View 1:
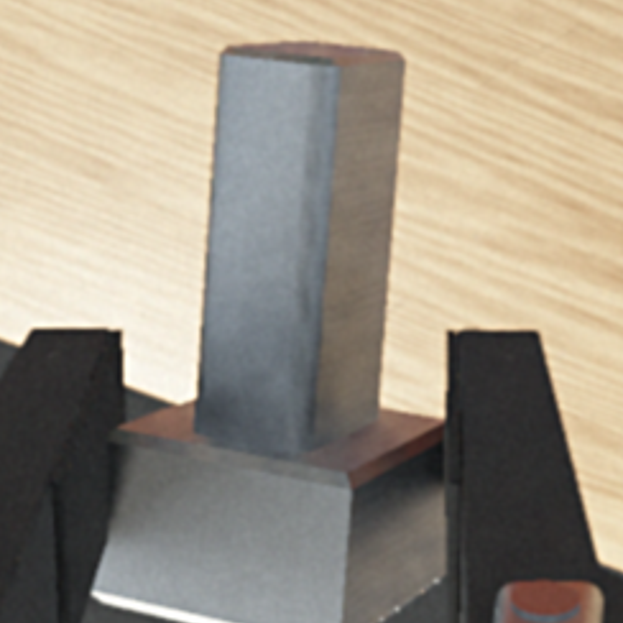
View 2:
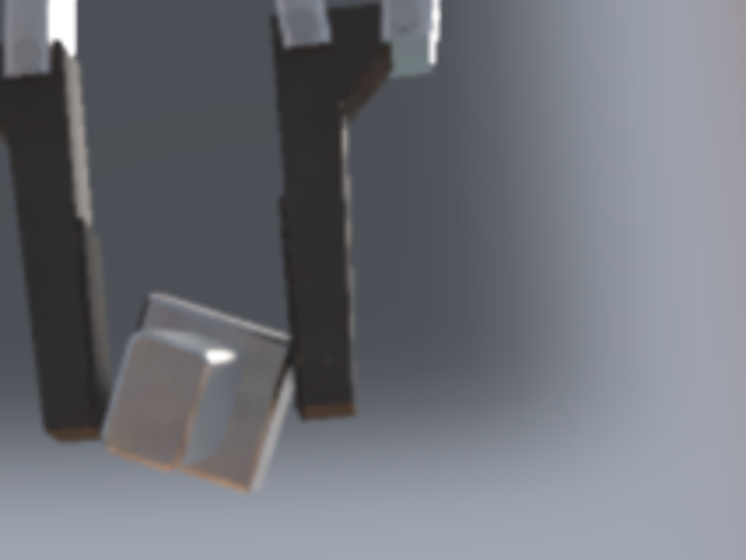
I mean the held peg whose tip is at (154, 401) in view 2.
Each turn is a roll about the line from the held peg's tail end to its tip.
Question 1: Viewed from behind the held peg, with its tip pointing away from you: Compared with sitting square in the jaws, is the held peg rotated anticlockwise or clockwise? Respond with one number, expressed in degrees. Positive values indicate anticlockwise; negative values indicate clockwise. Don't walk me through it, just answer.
23.1
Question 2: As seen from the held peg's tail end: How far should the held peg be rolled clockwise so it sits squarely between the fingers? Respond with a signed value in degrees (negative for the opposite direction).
23.1
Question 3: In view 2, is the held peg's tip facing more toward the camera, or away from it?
toward
